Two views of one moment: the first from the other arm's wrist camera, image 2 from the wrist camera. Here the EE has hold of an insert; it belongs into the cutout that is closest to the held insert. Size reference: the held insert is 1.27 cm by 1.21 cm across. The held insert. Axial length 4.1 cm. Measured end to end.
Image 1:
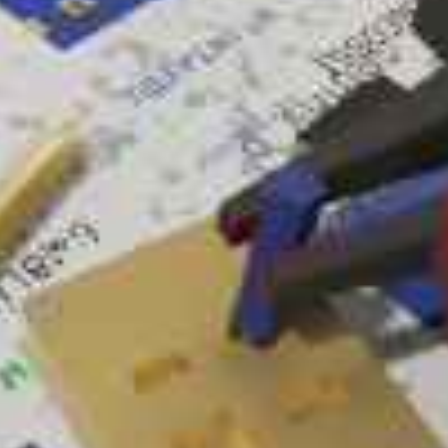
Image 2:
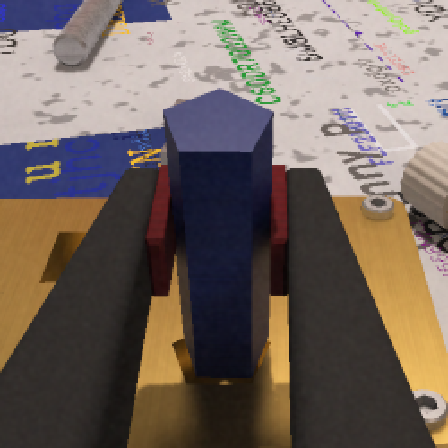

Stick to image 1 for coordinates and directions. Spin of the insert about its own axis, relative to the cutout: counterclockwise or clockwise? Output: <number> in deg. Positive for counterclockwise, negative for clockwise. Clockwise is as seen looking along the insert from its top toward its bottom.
-1

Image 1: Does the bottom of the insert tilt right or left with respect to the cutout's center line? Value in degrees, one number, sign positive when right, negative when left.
-8

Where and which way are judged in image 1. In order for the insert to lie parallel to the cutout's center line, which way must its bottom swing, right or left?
Right

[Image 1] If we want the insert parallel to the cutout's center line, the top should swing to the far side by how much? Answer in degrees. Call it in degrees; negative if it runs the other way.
-7

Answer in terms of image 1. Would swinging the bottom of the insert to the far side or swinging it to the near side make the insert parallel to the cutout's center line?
Far side

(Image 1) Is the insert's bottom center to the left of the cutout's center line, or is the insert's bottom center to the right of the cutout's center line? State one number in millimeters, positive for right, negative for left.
-0.5

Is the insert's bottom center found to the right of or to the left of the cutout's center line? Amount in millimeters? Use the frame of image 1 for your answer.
Left, 0.5 mm

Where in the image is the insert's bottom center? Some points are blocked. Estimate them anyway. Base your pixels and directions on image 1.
(255, 319)

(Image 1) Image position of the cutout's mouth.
(257, 324)

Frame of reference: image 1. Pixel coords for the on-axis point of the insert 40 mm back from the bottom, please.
(294, 187)

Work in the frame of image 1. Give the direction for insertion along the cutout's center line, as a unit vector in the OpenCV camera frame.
[0.03, 0.63, 0.78]

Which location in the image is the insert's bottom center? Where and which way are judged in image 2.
(225, 347)

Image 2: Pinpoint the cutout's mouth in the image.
(220, 353)

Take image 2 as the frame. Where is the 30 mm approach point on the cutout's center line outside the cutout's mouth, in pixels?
(212, 176)

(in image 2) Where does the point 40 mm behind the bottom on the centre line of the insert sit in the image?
(217, 128)

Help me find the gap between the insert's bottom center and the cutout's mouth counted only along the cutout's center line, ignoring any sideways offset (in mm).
1.2 mm

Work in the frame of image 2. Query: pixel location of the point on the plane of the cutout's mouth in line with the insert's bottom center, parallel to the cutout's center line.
(225, 353)

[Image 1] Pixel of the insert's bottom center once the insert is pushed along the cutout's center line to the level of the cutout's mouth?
(255, 322)

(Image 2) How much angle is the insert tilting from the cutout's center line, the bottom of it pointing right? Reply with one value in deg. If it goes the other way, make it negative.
0

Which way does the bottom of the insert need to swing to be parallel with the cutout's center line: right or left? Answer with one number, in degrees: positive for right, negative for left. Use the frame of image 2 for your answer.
0
